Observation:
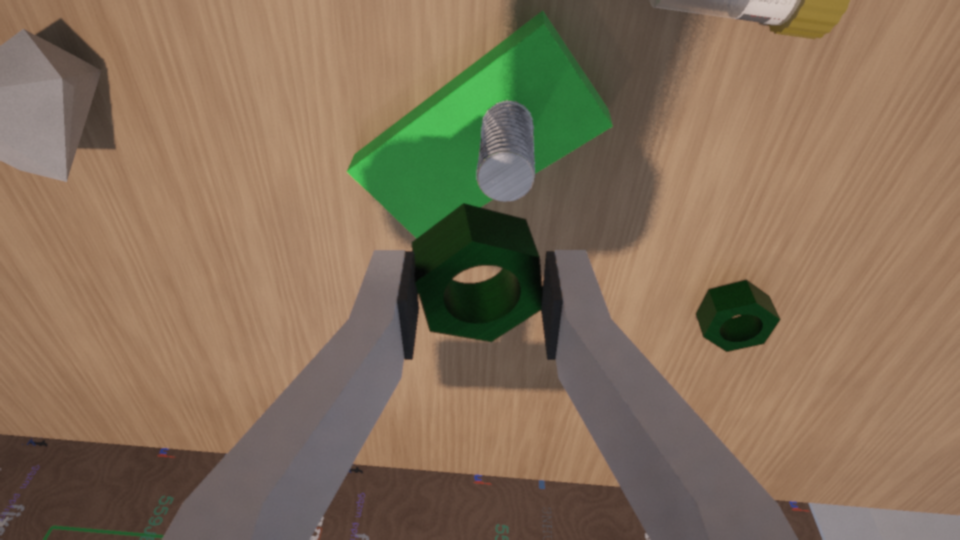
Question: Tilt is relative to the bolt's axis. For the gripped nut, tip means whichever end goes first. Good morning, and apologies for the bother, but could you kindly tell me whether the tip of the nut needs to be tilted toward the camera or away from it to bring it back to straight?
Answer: Toward
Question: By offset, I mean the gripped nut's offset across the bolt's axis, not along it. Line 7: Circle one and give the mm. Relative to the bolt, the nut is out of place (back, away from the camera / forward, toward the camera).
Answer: Back, away from the camera, 1.9 mm
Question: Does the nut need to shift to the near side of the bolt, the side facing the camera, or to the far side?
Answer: near
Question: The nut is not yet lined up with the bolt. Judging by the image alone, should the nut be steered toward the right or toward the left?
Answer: Toward the right
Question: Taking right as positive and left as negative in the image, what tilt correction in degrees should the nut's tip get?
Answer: 12°
